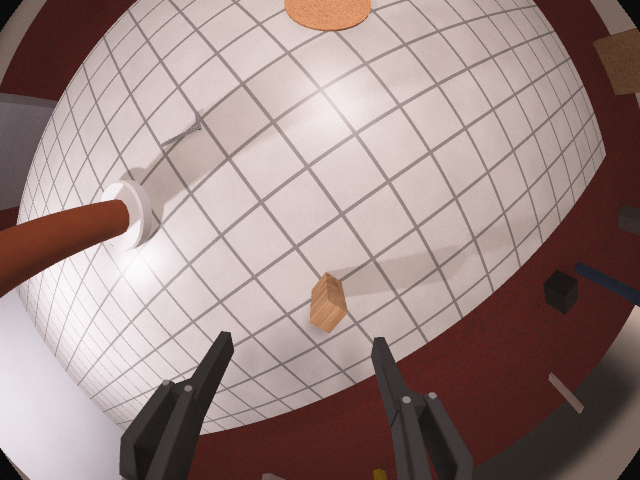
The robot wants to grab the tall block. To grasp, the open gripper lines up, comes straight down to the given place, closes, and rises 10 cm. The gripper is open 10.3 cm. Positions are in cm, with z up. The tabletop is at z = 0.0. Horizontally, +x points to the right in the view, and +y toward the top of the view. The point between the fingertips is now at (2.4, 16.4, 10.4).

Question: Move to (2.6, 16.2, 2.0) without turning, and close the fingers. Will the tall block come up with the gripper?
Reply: Yes.
